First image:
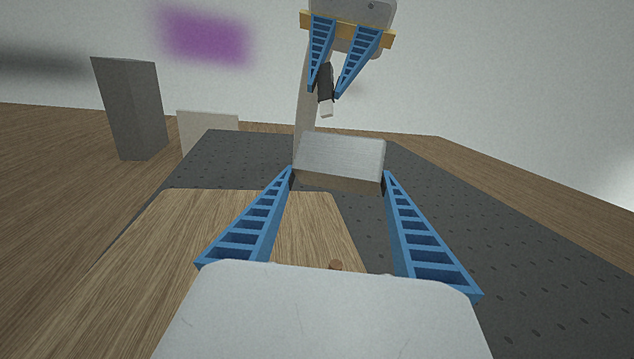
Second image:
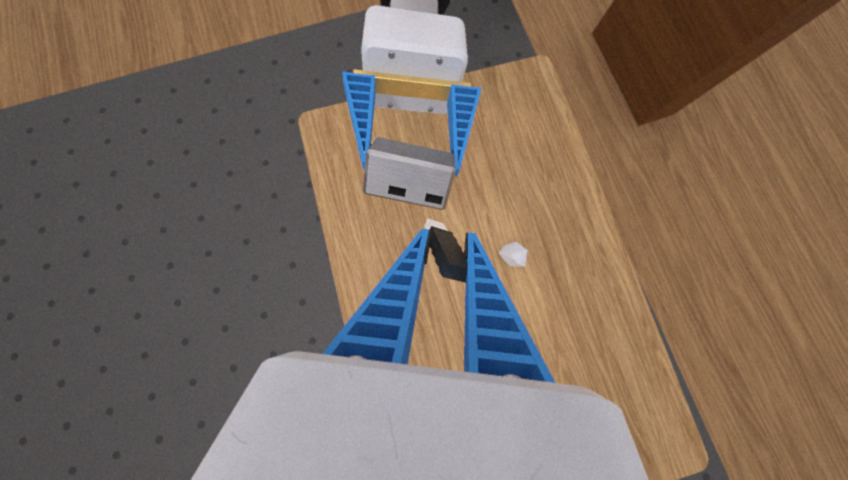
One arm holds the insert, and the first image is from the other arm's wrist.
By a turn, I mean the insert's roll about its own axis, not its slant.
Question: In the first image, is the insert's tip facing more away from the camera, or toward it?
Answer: toward
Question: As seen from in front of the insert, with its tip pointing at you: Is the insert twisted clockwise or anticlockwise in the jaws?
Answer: anticlockwise
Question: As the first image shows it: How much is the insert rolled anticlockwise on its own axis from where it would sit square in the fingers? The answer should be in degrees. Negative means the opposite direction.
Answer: +22
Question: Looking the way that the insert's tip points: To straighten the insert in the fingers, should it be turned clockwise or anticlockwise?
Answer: anticlockwise
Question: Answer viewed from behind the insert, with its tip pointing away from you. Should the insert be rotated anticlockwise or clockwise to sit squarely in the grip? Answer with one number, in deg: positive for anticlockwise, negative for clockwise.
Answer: +22
